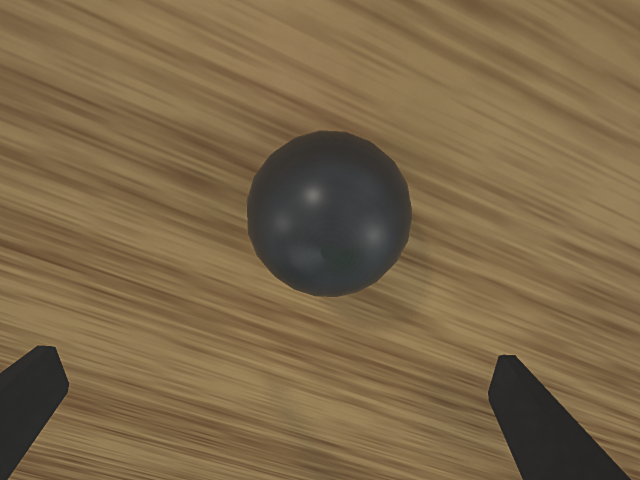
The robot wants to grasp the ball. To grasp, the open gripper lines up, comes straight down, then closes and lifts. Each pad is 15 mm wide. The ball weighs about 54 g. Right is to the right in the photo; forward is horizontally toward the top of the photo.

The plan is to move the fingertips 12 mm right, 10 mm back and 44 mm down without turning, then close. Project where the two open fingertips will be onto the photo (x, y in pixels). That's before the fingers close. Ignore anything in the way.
[178, 296] and [470, 302]

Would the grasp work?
No

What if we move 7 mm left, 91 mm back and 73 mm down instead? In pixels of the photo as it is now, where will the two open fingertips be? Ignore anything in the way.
[187, 393] and [388, 397]
